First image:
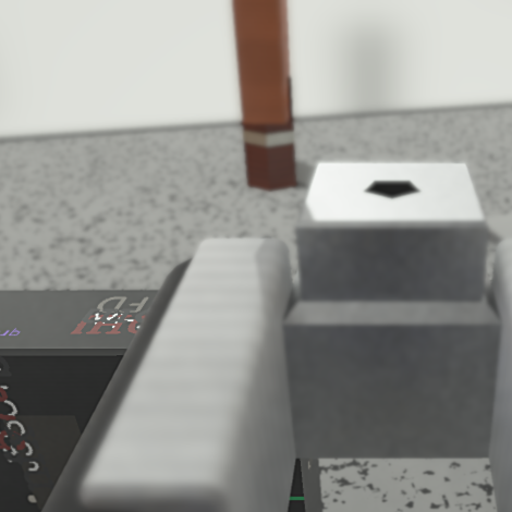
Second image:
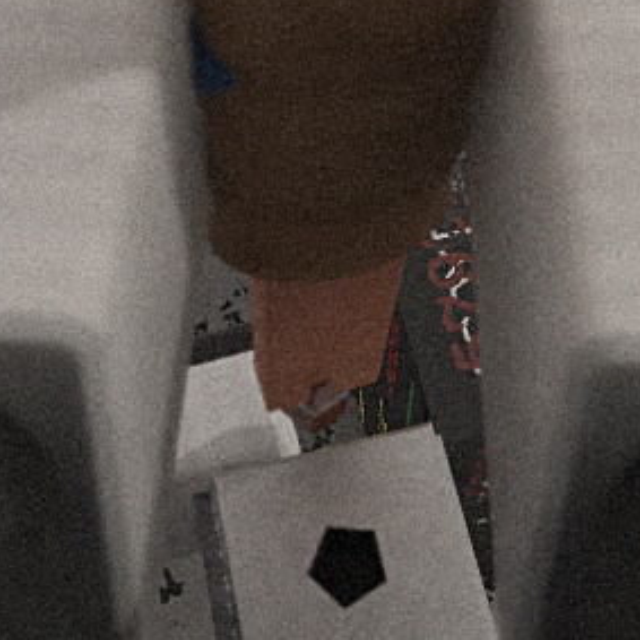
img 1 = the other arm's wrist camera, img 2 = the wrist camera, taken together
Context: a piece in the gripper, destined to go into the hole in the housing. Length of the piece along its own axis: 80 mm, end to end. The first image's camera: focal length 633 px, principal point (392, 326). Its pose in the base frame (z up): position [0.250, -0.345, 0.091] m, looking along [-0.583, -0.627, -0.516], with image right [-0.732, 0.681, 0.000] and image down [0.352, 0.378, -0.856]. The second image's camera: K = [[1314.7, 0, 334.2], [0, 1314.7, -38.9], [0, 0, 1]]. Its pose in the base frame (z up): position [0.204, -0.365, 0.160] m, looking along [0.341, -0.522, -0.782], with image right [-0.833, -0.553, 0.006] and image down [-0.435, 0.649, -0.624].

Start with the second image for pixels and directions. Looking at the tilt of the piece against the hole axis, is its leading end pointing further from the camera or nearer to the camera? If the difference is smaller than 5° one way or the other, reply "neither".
neither
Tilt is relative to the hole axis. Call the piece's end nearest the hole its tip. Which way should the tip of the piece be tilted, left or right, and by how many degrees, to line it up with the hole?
Right, 3 degrees
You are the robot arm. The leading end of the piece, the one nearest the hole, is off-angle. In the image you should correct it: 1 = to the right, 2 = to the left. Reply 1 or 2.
1
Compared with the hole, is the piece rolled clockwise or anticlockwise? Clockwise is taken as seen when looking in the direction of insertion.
anticlockwise
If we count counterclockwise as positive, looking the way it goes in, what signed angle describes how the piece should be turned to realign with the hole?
-4°
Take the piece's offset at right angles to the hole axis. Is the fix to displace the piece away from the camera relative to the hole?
No
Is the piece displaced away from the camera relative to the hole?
Yes
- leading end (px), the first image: (272, 185)
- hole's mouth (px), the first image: (392, 188)
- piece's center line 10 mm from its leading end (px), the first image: (264, 59)
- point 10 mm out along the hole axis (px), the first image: (392, 64)
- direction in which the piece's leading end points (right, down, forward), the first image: [-0.03, 0.87, 0.49]
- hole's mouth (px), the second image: (347, 563)
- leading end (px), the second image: (312, 402)
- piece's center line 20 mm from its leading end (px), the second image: (324, 278)
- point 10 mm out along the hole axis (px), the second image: (348, 517)
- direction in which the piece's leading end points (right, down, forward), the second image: [-0.05, 0.61, 0.79]
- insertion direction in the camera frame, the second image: [0.00, 0.62, 0.78]
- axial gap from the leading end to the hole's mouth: 0.3 mm
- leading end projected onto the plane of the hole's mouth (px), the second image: (312, 404)
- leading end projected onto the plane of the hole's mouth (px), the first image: (273, 188)
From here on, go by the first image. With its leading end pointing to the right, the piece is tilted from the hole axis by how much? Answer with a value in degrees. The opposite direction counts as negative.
-2
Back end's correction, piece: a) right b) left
b
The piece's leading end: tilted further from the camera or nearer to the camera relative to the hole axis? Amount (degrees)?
2° nearer
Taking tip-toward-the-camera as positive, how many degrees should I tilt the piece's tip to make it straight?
-2 degrees
